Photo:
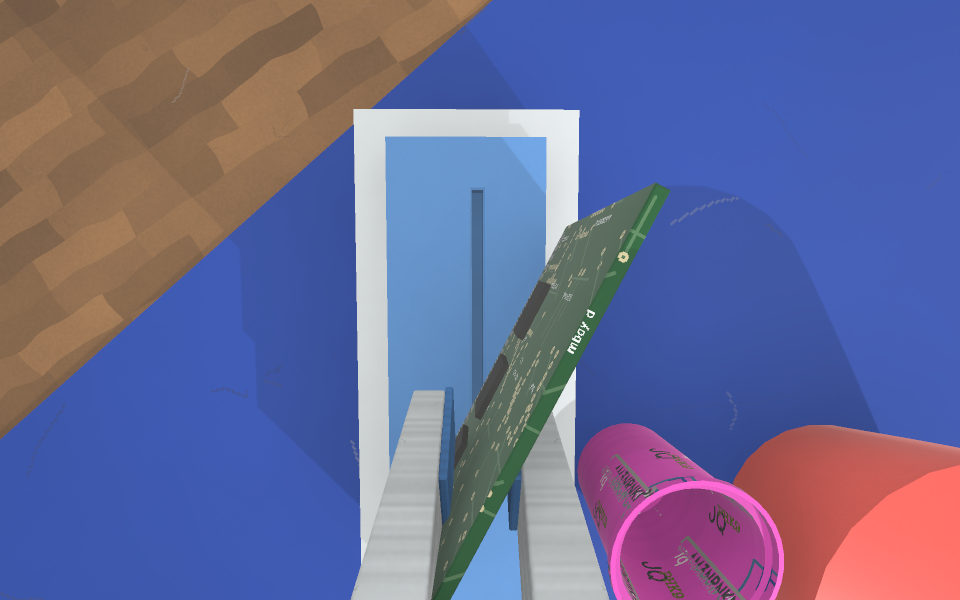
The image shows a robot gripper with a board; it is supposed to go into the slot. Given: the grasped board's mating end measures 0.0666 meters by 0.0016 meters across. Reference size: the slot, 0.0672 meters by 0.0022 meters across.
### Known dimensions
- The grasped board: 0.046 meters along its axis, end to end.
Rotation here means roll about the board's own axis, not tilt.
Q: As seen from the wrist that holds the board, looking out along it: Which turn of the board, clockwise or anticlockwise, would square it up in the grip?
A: Anticlockwise
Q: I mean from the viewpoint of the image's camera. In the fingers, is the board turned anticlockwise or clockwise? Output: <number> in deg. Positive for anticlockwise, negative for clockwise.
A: -27
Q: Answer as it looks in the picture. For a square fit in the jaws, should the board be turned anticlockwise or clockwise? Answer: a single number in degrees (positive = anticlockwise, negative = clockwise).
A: 27
